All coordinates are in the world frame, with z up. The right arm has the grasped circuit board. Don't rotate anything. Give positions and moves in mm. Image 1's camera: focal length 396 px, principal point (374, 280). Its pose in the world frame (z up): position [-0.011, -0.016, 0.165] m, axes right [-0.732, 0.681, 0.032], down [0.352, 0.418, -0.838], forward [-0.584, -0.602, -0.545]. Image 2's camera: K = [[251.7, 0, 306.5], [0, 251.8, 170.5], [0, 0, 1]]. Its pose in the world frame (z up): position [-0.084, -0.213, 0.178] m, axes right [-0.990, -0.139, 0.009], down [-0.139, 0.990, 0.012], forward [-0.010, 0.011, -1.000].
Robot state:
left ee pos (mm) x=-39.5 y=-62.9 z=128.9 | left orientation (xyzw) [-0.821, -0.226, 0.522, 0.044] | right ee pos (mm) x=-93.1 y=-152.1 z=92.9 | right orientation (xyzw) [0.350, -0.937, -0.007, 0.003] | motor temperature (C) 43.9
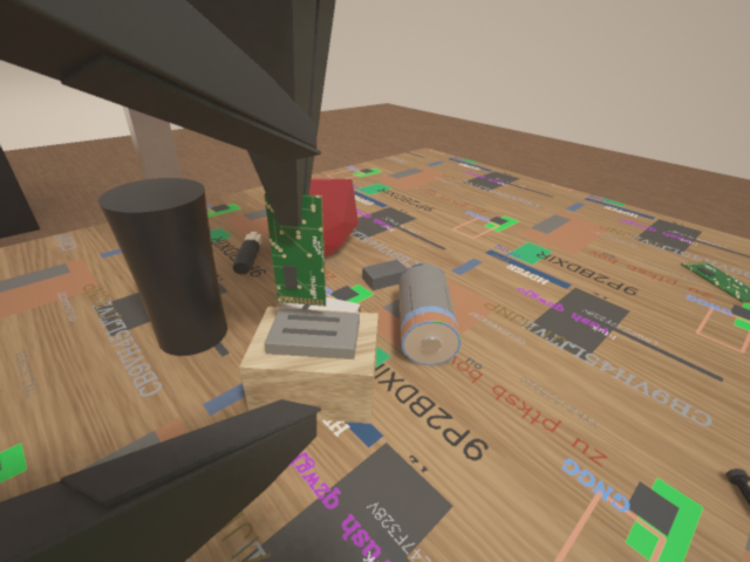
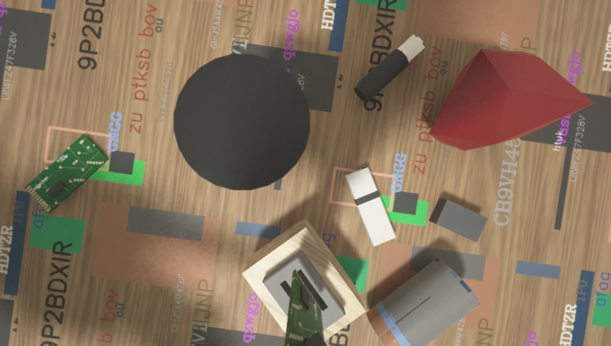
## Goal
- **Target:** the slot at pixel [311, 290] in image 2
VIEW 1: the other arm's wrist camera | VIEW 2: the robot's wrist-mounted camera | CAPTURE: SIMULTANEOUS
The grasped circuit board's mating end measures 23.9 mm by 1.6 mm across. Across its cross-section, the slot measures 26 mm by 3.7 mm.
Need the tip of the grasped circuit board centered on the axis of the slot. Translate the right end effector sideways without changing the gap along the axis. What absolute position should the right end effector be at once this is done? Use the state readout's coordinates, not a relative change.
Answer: x=-96.5 y=-147.9 z=92.9
